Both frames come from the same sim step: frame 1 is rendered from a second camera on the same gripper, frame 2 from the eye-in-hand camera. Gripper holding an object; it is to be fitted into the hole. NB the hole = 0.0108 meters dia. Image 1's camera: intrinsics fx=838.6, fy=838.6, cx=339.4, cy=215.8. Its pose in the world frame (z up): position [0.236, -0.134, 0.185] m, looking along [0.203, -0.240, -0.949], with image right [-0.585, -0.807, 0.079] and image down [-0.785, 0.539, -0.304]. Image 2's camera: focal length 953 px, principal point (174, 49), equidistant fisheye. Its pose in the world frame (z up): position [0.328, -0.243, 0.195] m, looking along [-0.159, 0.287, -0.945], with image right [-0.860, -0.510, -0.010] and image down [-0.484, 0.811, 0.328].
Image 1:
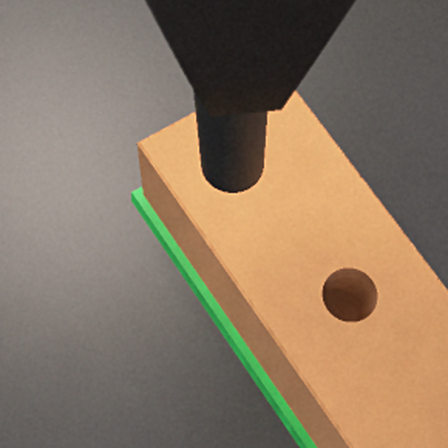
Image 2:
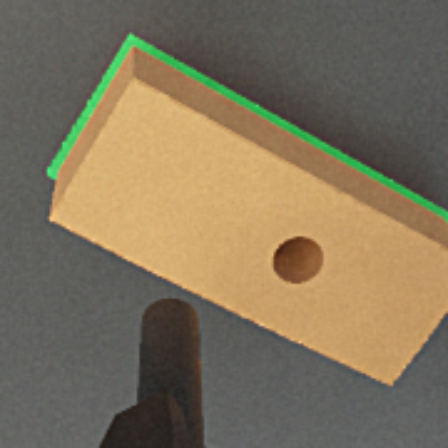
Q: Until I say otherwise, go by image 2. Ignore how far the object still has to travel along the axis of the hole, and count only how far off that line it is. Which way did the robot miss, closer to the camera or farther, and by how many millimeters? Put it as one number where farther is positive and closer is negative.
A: -8.4 mm

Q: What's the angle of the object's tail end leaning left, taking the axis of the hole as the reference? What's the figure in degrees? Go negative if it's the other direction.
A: 3

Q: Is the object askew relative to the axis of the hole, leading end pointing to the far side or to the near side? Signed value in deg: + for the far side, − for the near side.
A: -1

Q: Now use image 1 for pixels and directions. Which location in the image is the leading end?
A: (232, 164)

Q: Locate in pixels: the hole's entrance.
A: (350, 294)

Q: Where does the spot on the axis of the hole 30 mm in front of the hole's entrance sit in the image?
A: (384, 242)

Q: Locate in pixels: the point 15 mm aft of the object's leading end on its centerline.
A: (231, 121)

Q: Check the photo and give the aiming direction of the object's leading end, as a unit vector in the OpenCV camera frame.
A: [-0.11, 0.35, 0.93]

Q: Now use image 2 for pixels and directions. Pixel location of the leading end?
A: (170, 322)

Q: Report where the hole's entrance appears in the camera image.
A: (298, 260)

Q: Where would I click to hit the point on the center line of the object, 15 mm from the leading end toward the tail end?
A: (169, 371)

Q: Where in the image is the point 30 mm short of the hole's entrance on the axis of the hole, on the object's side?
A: (326, 334)

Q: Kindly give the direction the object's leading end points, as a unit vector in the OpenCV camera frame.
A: [0.00, -0.27, 0.96]

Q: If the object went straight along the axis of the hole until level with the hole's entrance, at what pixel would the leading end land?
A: (164, 254)

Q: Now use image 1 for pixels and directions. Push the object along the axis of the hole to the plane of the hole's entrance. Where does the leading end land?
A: (225, 224)

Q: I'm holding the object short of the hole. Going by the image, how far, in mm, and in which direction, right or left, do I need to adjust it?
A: 26.9 mm, right

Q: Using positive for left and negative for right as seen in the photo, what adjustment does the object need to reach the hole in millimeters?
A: -26.9 mm
